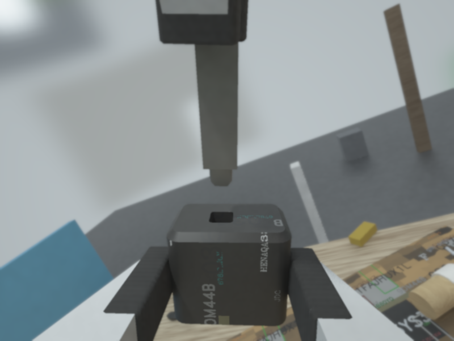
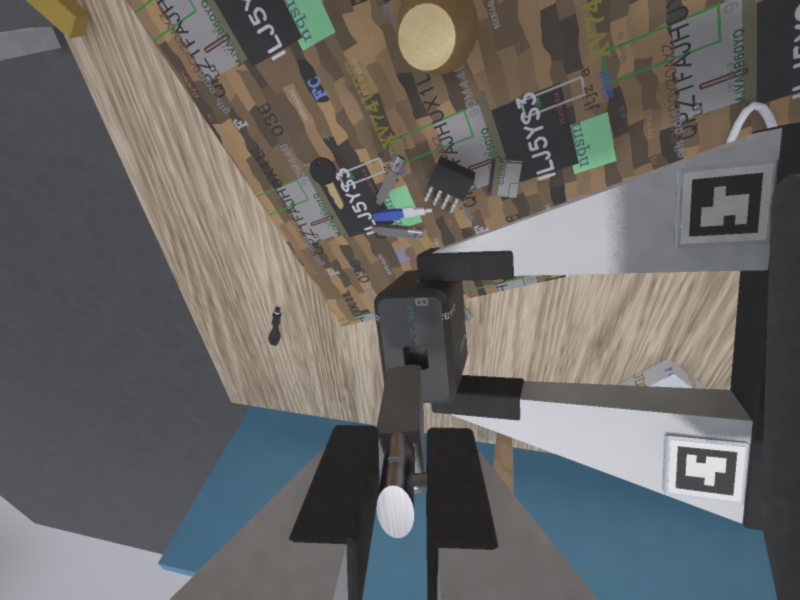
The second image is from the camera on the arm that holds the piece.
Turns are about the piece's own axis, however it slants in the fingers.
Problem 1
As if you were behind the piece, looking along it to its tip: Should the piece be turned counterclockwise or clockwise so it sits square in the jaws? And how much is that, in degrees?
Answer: 6° clockwise
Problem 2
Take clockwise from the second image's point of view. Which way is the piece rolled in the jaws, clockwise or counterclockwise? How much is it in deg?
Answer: 6° counterclockwise
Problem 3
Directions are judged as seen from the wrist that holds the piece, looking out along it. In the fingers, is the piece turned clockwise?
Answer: no
